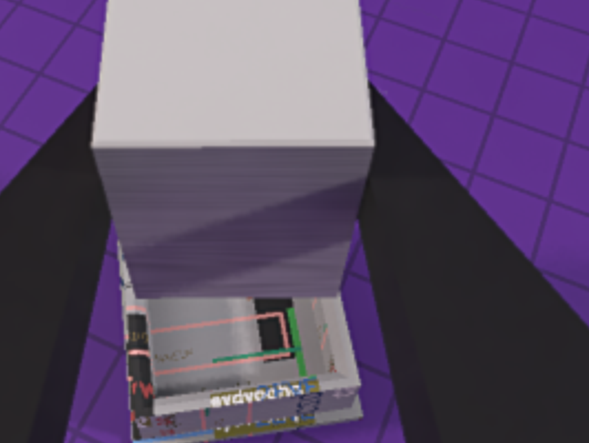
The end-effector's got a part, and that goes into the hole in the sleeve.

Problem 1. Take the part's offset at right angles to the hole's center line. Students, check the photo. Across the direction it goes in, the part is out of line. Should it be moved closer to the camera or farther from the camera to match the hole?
Closer
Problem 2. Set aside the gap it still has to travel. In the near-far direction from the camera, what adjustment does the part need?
Move it nearer the camera.
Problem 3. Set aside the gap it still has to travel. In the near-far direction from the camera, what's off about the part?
It's too far from the camera.
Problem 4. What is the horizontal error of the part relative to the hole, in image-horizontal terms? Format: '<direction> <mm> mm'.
right 0.7 mm
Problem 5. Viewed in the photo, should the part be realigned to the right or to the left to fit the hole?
Left
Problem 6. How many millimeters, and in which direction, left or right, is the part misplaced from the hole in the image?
0.7 mm, right
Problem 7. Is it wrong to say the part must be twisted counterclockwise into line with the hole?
No
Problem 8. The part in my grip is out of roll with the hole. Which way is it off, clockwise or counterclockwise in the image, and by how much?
Clockwise, by 8°.
